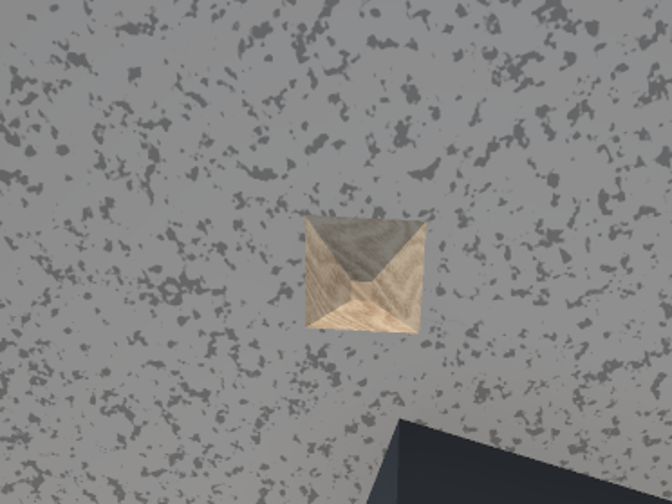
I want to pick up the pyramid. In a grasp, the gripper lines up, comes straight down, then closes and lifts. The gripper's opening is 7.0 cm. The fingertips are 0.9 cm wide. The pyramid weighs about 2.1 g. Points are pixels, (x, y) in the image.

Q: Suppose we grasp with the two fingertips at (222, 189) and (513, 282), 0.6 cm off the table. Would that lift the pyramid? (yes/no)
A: no
